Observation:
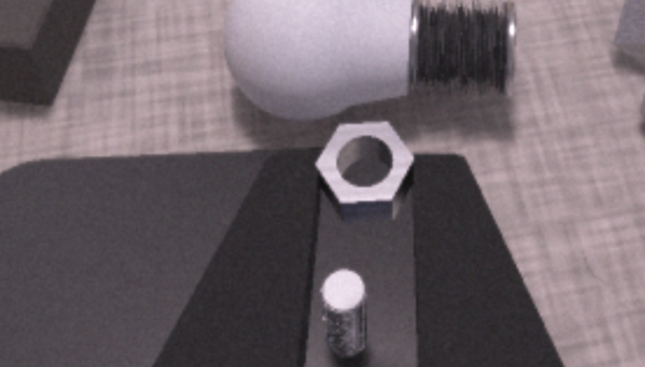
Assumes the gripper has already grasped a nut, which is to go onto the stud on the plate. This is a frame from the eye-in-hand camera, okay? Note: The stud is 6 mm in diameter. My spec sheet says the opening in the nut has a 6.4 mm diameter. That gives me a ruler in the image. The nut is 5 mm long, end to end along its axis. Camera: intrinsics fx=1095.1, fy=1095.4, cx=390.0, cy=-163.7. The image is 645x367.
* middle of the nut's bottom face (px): (367, 183)
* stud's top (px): (343, 289)
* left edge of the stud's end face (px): (321, 291)
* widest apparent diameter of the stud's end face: 43 px
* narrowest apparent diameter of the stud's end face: 42 px
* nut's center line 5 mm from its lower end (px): (364, 161)
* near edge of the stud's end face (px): (344, 311)
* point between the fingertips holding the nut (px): (366, 169)
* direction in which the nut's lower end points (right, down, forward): [0.04, 0.72, 0.70]
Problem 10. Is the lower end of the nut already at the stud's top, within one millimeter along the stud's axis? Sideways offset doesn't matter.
no
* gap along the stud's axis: 30 mm
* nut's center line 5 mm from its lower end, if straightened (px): (366, 160)
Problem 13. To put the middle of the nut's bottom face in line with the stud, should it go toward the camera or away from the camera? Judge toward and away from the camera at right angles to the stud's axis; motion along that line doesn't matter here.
away
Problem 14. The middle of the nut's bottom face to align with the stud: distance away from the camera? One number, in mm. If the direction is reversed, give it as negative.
1
